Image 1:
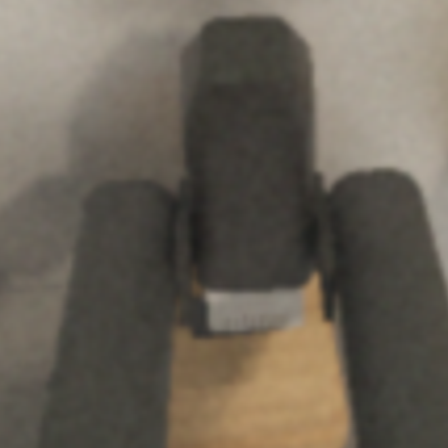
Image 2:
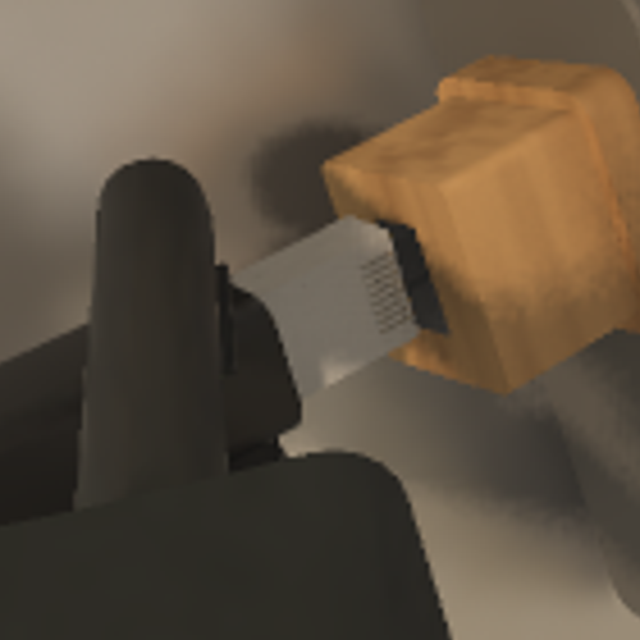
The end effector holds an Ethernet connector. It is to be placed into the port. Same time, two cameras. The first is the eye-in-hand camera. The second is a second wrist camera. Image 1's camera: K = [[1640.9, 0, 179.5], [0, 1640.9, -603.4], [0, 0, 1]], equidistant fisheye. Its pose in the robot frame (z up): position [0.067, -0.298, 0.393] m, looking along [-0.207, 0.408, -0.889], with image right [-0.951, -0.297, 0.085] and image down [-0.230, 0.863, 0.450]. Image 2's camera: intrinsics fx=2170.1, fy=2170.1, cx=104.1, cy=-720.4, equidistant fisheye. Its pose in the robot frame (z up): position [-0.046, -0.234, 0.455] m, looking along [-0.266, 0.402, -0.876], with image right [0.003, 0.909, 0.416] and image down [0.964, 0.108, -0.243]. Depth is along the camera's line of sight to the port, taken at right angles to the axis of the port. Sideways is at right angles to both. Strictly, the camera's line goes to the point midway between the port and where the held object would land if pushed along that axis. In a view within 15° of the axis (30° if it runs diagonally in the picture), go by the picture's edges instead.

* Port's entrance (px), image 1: (236, 312)
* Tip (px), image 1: (256, 308)
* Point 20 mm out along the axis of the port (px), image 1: (231, 230)
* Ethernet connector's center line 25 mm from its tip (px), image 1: (252, 199)
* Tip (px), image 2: (385, 274)
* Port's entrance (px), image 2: (412, 277)
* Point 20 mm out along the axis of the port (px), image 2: (237, 371)
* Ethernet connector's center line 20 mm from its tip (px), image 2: (204, 369)
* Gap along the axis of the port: 3.6 mm
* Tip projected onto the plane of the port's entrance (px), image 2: (415, 257)
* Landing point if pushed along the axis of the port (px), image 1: (256, 322)

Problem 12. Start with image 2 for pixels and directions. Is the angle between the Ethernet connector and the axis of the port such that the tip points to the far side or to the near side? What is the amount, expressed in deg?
1 degree to the near side

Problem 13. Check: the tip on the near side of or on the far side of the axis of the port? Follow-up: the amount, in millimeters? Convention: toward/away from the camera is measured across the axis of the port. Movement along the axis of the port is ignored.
2.7 mm to the near side

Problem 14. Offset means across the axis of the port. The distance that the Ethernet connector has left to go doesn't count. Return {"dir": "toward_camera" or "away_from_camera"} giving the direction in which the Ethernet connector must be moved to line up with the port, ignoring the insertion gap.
{"dir": "away_from_camera"}

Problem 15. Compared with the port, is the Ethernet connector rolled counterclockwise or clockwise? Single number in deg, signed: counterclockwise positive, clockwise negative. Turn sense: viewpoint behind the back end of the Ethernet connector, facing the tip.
-5

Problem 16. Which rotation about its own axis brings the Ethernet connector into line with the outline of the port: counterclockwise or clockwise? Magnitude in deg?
5 degrees counterclockwise
